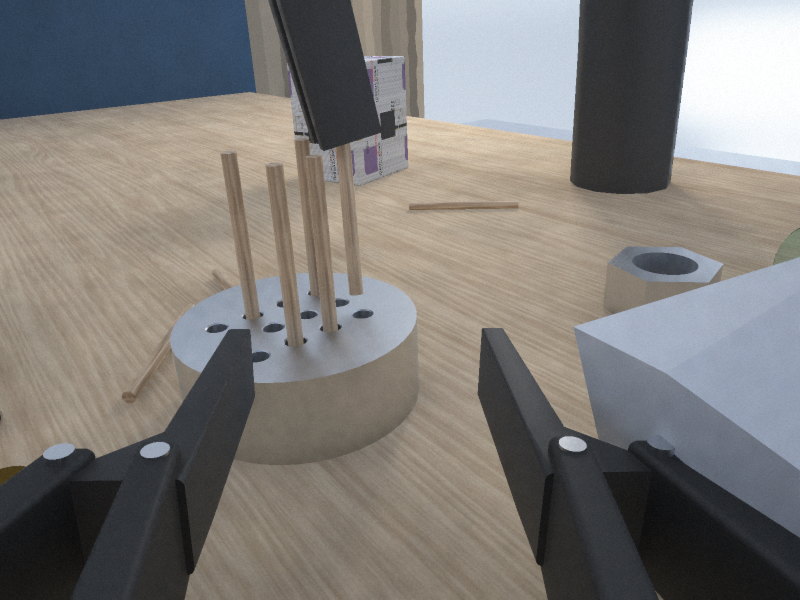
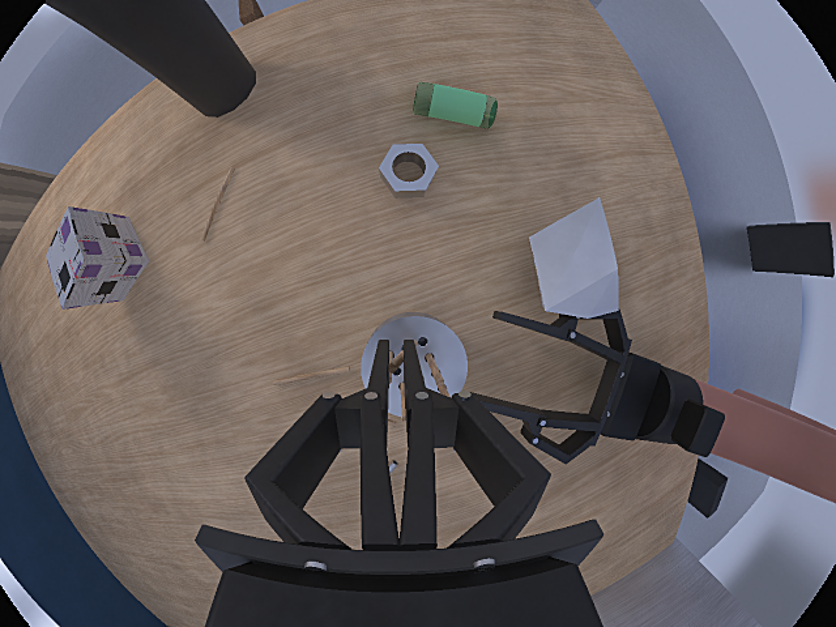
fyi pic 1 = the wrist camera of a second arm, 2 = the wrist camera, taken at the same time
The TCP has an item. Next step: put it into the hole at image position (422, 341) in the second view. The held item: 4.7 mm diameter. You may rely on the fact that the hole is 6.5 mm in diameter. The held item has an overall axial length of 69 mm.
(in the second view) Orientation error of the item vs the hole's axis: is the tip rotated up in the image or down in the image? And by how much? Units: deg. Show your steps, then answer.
Tip at (414, 343)
50 mm back along its center line: (399, 359)
If it were straight, that would be at (420, 363)
The difference has a component of 3.5 px up in the image
At about 1.81 px/mm, that's 3.5 / 1.81 = 1.9 mm
Its rear end leans asin(1.9 / 50) = 2° that way, so its tip points down in the image
Answer: down, 2°

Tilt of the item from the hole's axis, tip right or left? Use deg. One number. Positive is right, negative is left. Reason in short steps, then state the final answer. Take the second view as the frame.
Tip at (414, 343)
50 mm back along its center line: (399, 359)
If it were straight, that would be at (420, 363)
The difference has a component of 20.5 px left
At about 1.88 px/mm, that's 20.5 / 1.88 = 10.9 mm
Its rear end leans asin(10.9 / 50) = 13° that way, so its tip points right
Answer: 13

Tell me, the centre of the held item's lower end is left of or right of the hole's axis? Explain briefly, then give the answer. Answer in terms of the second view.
Tip at (414, 343), hole at (422, 341)
Gap along the axis ≈ 4.5 mm
Pushed straight in, it lands at (414, 342)
Its miss has a component of 8.6 px left
Scale that way ≈ 1.41 px/mm
Offset = 8.6 / 1.41 = 6.1 mm
Answer: left
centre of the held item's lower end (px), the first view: (356, 294)
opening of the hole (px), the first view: (362, 313)
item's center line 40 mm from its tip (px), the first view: (345, 171)
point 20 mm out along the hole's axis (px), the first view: (358, 256)
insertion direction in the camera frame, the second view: [-0.05, -0.14, 0.99]
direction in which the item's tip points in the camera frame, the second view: [0.17, -0.10, 0.98]
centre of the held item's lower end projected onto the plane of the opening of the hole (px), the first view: (357, 306)

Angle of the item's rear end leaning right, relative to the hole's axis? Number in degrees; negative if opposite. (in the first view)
-1
